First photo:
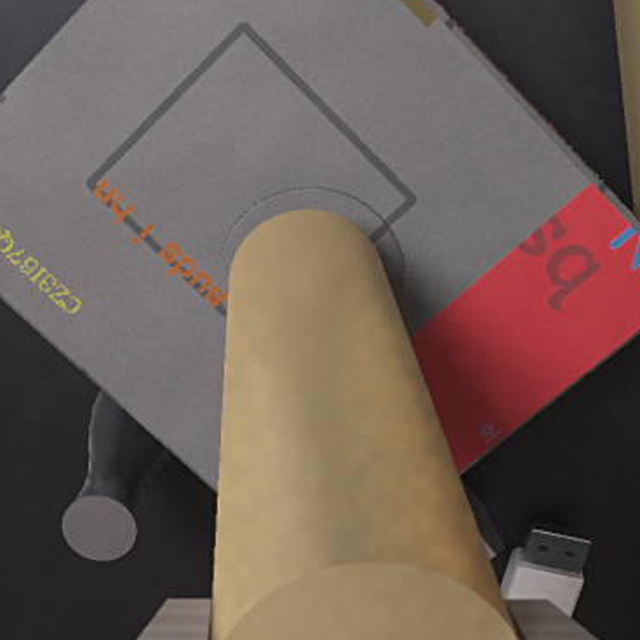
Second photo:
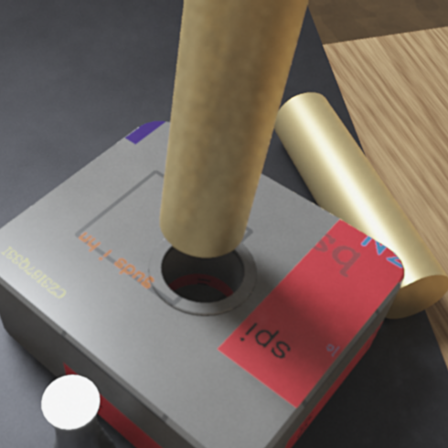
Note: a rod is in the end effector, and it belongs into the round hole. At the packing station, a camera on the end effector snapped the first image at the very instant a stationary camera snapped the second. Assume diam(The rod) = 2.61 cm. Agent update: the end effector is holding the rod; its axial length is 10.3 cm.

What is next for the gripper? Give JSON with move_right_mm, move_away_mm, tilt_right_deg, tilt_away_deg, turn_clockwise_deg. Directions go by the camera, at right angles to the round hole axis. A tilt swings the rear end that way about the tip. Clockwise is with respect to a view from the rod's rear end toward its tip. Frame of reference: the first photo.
{"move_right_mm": 0.7, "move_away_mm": 4.9, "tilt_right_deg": -4, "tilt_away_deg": 1, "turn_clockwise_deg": 0}
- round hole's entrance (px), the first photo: (310, 280)
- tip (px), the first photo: (306, 284)
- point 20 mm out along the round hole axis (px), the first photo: (308, 321)
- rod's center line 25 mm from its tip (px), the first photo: (314, 340)
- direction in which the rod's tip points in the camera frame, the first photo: [0.00, -0.33, 0.94]
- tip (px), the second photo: (202, 223)
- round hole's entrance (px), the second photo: (202, 268)
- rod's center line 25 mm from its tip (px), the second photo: (214, 162)
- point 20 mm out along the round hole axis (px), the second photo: (206, 227)
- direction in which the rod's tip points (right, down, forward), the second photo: [-0.06, 0.64, 0.77]
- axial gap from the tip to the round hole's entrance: 15.8 mm
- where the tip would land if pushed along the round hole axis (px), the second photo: (199, 255)
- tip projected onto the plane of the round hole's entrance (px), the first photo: (308, 254)
